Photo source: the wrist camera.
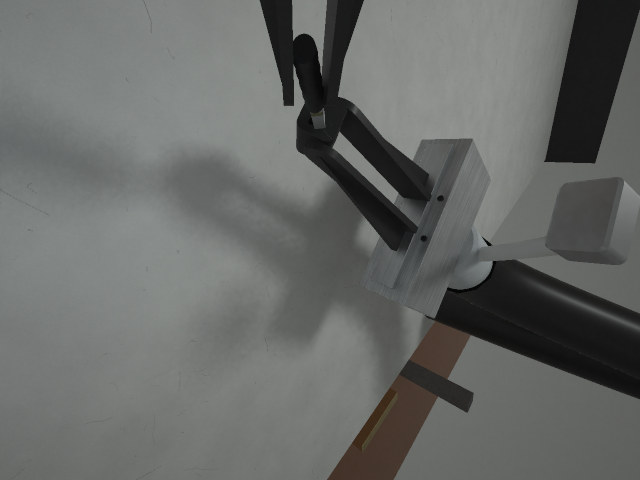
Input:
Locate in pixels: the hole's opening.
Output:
(316, 118)

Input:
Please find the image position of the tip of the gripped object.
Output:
(319, 121)

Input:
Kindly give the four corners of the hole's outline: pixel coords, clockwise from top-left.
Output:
(314, 108), (325, 113), (318, 128), (307, 122)

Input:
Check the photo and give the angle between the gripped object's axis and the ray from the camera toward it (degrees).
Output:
31°

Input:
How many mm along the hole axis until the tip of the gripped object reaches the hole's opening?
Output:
1 mm

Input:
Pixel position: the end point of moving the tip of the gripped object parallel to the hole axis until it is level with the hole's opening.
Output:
(319, 122)

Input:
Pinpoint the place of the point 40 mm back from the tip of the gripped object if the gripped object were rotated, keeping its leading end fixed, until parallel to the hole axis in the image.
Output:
(330, 69)

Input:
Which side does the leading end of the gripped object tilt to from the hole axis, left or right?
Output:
right

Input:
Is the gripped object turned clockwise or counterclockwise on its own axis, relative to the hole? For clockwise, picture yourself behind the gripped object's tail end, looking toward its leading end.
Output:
counterclockwise

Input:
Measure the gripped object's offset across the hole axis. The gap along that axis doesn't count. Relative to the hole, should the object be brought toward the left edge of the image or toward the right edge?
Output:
It should be brought toward the left edge.

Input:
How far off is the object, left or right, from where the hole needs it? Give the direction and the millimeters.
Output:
2 mm right

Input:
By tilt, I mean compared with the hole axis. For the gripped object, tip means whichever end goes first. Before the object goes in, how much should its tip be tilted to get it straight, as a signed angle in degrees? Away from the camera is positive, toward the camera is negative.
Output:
+3°

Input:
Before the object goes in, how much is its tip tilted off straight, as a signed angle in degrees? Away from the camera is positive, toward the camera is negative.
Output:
-3°

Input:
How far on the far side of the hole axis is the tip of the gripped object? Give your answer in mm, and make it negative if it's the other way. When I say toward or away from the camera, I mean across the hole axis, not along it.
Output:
-2

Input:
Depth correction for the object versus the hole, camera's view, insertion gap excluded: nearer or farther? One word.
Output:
farther

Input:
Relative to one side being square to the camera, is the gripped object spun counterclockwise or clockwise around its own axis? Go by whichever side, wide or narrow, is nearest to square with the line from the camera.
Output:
clockwise

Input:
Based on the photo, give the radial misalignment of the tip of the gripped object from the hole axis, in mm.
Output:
3 mm

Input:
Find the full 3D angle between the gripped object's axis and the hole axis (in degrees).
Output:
13°
